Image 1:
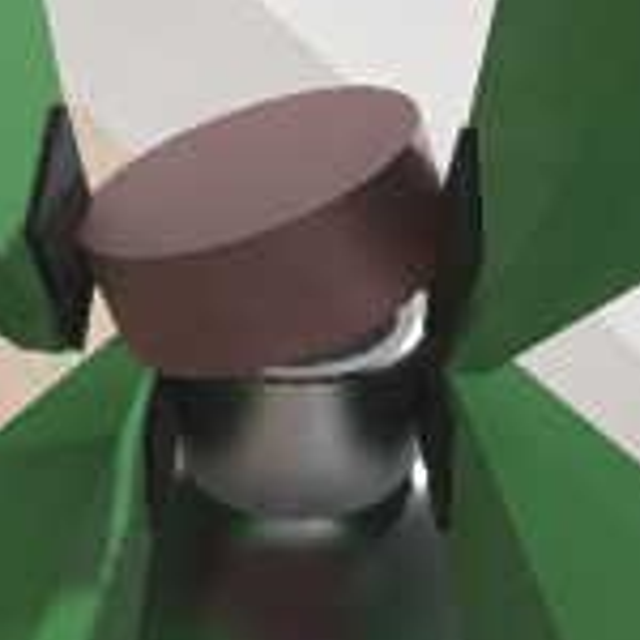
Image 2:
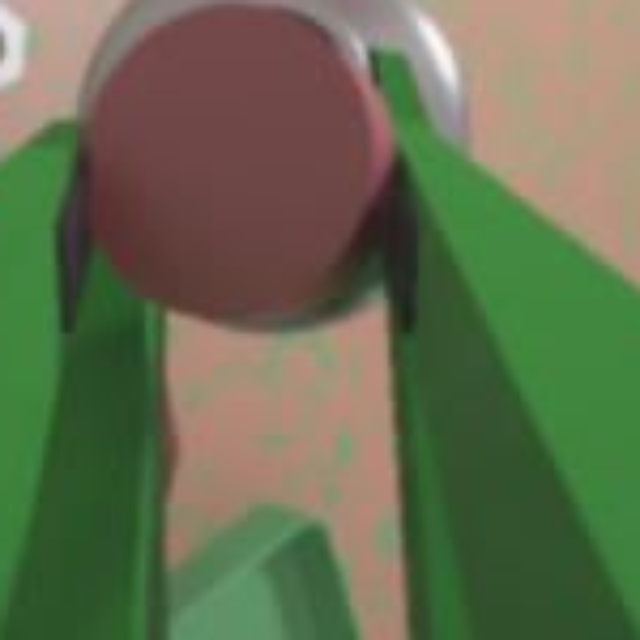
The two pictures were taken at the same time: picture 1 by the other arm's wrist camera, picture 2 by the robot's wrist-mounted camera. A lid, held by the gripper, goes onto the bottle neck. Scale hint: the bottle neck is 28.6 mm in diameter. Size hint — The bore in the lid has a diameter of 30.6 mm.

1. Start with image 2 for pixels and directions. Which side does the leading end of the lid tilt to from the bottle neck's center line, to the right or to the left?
right
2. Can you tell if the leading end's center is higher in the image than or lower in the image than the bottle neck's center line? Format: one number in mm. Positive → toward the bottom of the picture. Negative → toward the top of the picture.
+12.8
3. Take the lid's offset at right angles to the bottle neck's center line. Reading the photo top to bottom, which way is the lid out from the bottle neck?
Toward the bottom
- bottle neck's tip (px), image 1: (298, 309)
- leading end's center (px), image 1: (286, 271)
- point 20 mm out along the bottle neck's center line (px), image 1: (298, 150)
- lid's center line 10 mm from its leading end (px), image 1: (253, 184)
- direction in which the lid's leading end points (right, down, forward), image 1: [0.31, 0.90, 0.32]
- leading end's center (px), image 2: (257, 170)
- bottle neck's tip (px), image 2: (266, 87)
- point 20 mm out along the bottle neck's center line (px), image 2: (262, 50)
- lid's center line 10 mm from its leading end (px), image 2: (227, 157)
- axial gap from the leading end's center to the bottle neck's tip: 11.9 mm
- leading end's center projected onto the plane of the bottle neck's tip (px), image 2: (259, 183)
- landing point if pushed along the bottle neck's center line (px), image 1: (286, 372)
